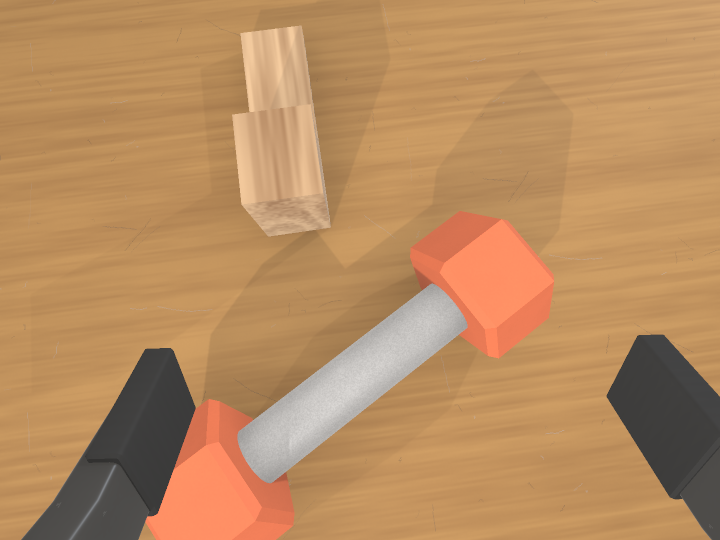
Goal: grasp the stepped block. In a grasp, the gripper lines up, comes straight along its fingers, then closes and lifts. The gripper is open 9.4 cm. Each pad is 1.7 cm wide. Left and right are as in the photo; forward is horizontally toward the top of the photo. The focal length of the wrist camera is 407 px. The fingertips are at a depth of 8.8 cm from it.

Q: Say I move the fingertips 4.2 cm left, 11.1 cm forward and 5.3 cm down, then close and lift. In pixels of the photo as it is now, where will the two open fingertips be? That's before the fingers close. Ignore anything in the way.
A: [155, 73] and [395, 68]

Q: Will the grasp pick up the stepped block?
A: No.

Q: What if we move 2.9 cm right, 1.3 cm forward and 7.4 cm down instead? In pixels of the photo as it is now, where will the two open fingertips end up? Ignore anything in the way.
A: [337, 328] and [570, 322]

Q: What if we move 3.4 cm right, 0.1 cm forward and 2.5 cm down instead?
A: [346, 367] and [683, 357]
